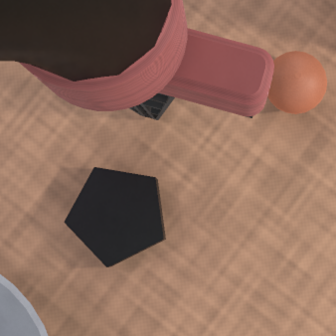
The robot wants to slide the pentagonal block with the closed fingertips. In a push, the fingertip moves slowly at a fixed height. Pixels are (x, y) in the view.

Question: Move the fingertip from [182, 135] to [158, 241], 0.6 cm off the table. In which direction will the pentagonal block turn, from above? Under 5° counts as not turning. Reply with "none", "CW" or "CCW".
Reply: CW
